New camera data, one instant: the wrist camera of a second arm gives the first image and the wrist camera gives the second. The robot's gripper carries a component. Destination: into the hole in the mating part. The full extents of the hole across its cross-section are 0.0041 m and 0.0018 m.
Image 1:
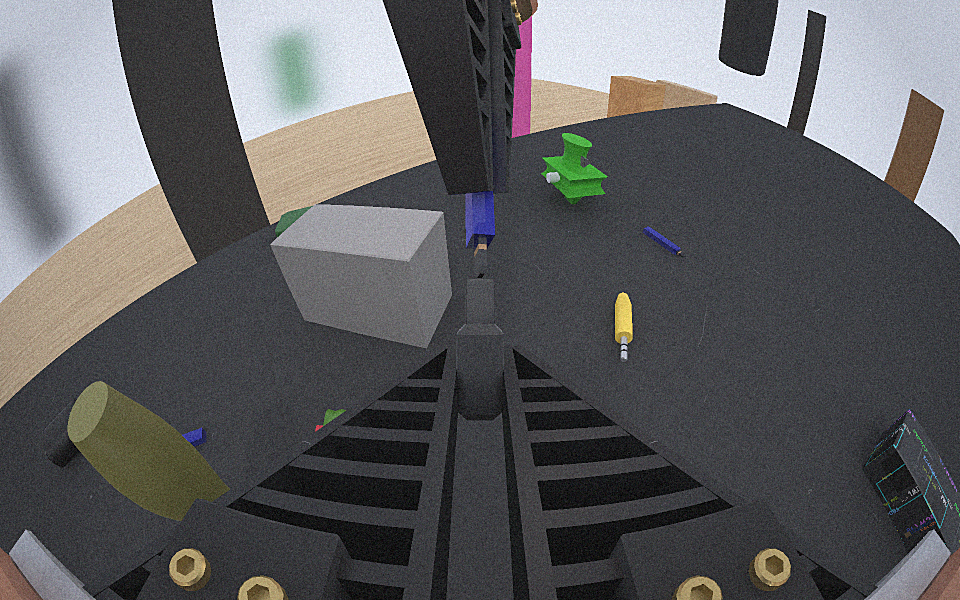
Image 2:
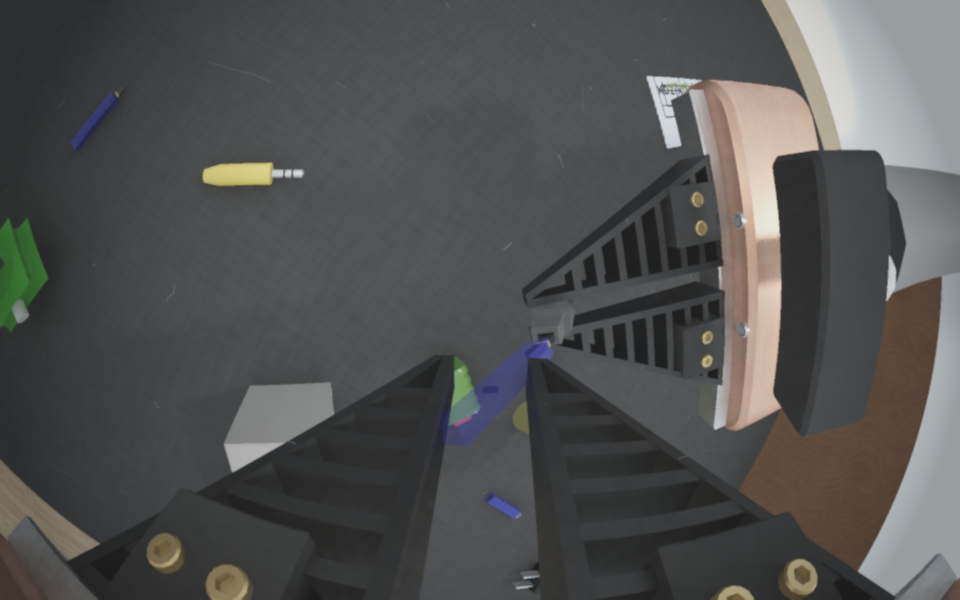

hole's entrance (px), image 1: (480, 279)
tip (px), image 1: (480, 275)
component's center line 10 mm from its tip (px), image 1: (479, 223)
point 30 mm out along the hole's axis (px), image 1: (480, 121)
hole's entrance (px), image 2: (545, 336)
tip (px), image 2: (550, 336)
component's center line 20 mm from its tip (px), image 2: (506, 380)
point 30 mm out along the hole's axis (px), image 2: (517, 408)
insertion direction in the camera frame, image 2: [0.31, -0.29, 0.91]
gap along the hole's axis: 0.7 mm
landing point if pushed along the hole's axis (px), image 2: (550, 335)
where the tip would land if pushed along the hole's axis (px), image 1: (480, 279)

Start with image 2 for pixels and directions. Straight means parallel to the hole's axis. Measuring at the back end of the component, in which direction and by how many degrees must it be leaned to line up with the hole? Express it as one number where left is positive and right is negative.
-14°

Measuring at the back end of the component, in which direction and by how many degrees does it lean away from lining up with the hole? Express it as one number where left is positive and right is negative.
+14°

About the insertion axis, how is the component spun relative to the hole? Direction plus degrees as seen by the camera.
CCW 13°

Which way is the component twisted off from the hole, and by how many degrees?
Counterclockwise, 13°

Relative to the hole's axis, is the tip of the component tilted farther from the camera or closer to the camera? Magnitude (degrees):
9° closer

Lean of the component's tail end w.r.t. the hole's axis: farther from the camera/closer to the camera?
farther

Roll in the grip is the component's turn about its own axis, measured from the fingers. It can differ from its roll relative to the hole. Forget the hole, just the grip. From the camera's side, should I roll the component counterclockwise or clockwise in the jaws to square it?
clockwise

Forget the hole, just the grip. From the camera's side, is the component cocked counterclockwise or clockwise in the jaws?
counterclockwise

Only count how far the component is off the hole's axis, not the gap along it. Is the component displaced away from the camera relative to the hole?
No

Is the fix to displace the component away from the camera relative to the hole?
Yes

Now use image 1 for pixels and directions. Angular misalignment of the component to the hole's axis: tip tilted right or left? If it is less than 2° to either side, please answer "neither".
neither
